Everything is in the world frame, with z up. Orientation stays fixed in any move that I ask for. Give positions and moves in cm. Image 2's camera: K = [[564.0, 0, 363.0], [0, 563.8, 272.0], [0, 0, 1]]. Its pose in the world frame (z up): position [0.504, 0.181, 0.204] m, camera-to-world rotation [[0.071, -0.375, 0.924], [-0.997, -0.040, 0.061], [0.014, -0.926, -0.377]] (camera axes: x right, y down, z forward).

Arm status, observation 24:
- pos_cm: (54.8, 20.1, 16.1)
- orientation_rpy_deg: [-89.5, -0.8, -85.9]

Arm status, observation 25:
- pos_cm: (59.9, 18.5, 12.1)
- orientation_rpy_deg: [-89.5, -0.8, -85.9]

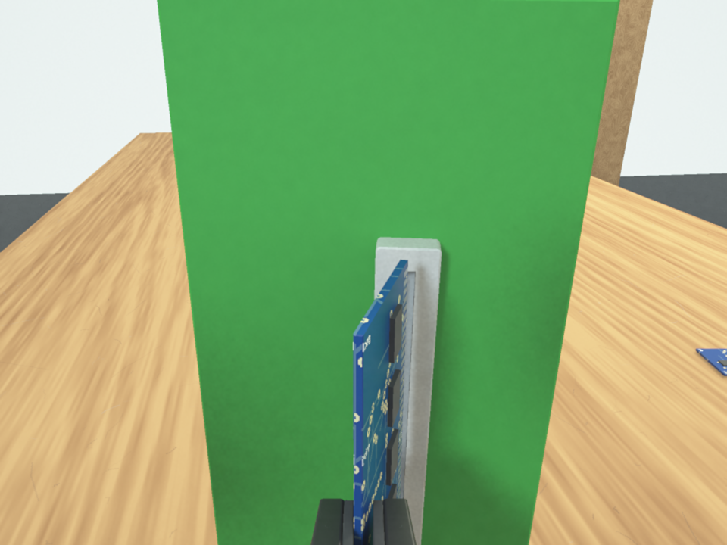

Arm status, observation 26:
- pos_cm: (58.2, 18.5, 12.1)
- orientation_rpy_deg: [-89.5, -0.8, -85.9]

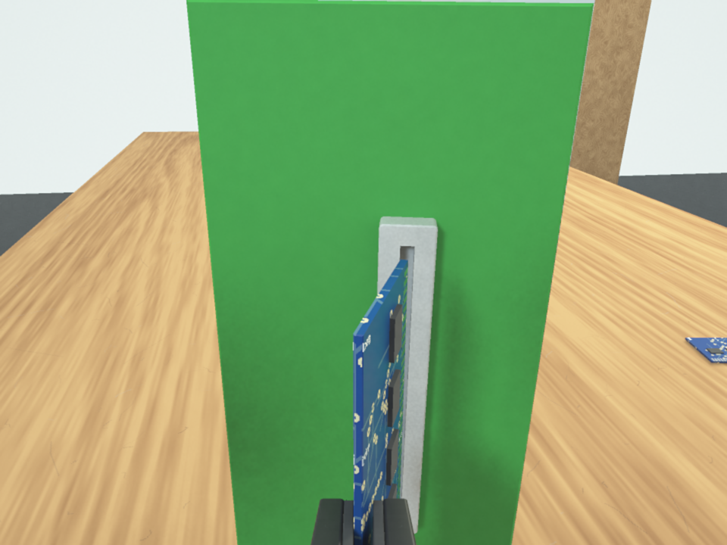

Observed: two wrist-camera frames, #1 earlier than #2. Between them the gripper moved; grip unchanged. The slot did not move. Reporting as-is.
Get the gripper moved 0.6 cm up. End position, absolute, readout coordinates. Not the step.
(58.2, 18.5, 12.7)
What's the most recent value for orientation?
[-89.5, -0.8, -85.9]
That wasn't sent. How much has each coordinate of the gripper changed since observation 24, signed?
(3.4, -1.6, -4.0)
